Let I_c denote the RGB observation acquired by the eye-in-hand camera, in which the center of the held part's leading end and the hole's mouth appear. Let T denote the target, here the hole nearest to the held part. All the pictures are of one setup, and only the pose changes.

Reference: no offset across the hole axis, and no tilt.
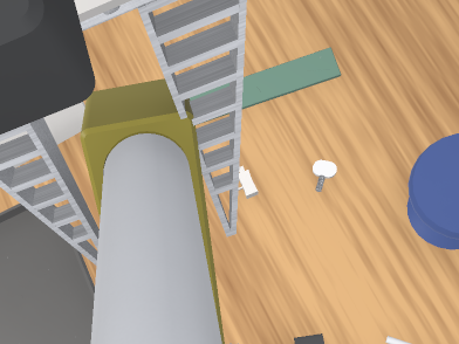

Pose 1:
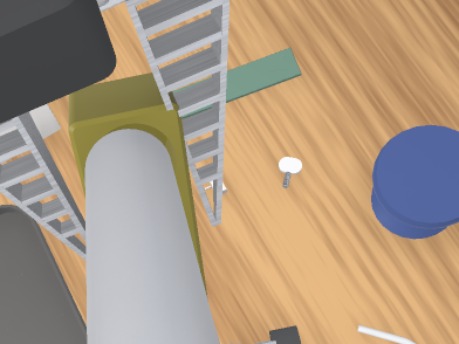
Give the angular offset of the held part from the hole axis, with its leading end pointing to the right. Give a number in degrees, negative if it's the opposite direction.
1

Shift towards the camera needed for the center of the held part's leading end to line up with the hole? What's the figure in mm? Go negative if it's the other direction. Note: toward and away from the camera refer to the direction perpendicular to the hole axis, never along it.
-1.6

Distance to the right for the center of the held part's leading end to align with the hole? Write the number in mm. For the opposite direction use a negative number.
2.4

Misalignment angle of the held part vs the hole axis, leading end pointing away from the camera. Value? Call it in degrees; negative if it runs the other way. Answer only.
-2

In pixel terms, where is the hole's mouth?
(134, 165)

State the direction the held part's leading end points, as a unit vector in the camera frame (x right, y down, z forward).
[-0.09, -0.60, 0.80]

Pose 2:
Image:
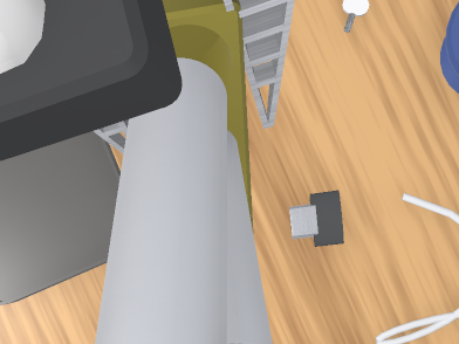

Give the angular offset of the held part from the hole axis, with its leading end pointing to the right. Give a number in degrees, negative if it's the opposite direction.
6

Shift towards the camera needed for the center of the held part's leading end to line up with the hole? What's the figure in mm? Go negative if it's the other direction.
2.5

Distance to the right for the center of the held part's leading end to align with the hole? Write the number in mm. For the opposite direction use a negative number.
3.1

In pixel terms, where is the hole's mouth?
(186, 69)

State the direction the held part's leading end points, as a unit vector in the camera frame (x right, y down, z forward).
[0.07, -0.79, 0.60]

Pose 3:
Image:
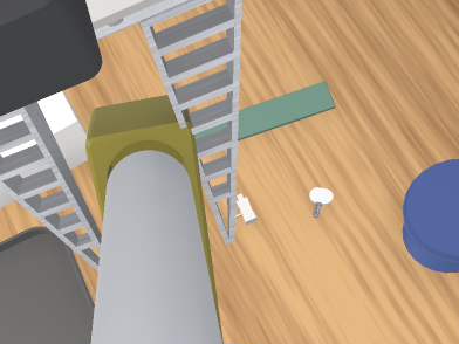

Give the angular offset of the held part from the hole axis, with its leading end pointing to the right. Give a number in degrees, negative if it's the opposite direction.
0

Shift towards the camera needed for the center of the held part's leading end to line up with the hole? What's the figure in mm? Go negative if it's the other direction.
0.0

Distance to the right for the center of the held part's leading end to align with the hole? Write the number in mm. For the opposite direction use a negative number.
0.1

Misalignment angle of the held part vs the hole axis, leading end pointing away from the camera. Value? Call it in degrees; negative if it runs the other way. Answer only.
0

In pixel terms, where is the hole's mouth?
(148, 180)

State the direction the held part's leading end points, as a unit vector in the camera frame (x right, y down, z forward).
[-0.02, -0.53, 0.85]

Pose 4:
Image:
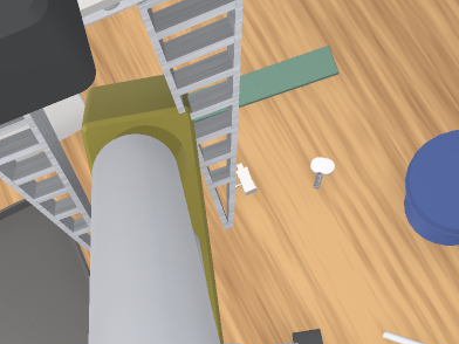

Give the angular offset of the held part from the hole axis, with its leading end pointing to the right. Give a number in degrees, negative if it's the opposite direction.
-2

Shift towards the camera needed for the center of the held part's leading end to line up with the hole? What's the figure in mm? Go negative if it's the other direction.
-0.2

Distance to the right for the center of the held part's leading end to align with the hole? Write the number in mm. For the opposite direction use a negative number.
3.8

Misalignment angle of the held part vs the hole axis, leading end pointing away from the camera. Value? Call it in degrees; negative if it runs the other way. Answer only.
0

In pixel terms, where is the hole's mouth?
(145, 166)

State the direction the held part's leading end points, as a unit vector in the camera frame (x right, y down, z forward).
[-0.07, -0.58, 0.81]
